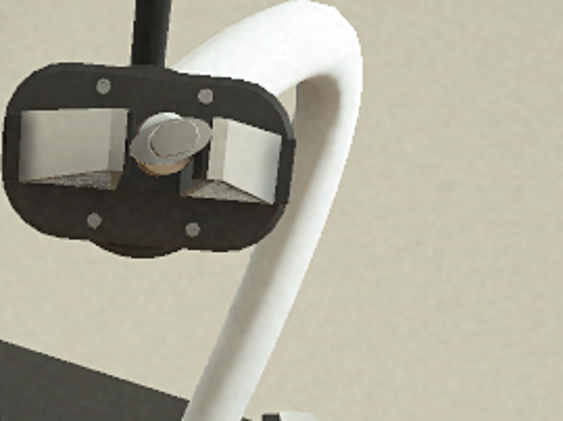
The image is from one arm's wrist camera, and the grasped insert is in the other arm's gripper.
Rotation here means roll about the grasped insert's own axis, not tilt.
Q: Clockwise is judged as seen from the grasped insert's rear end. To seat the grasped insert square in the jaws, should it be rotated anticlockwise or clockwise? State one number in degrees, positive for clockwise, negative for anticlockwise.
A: -19

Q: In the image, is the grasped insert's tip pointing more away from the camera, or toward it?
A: toward
